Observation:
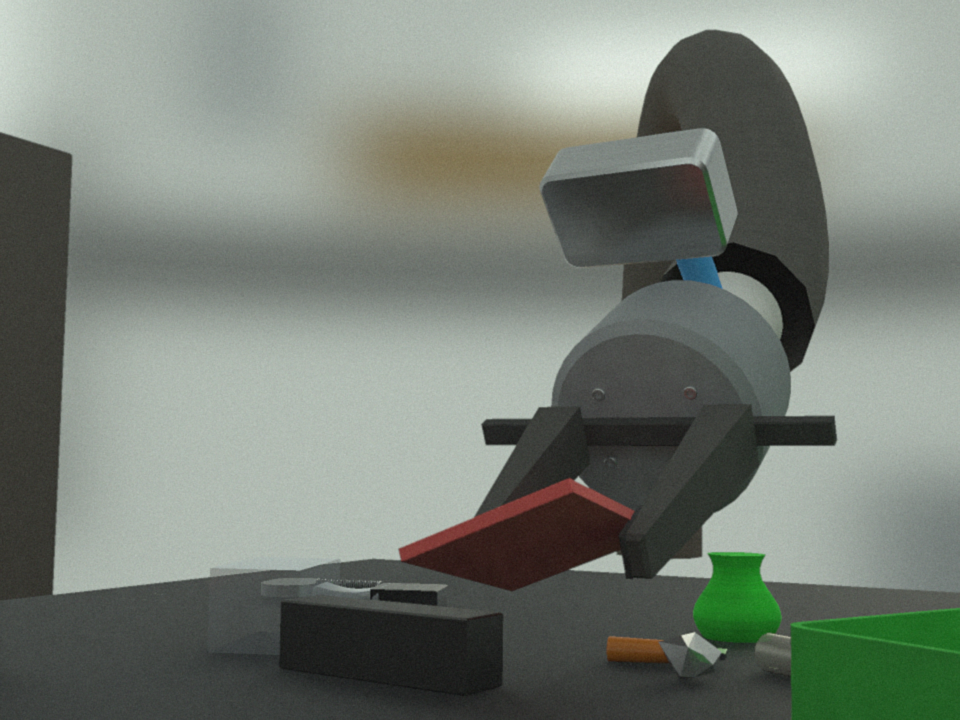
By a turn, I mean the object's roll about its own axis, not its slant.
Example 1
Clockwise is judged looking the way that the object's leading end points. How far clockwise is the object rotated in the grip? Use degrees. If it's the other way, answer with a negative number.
22

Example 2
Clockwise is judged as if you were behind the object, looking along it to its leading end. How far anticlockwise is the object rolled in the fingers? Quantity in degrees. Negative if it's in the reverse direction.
-22

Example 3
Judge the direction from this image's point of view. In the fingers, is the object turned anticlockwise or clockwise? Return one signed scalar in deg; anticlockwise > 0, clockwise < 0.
22

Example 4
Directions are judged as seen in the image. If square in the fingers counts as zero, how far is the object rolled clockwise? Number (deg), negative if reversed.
-22

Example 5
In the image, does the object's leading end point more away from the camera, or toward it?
toward
